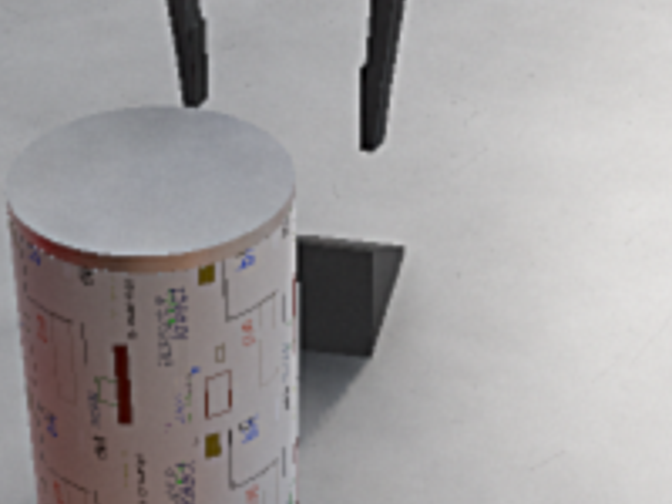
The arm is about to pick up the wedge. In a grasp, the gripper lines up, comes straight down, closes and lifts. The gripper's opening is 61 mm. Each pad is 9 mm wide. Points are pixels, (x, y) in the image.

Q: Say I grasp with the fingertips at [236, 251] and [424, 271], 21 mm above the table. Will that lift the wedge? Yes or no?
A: Yes
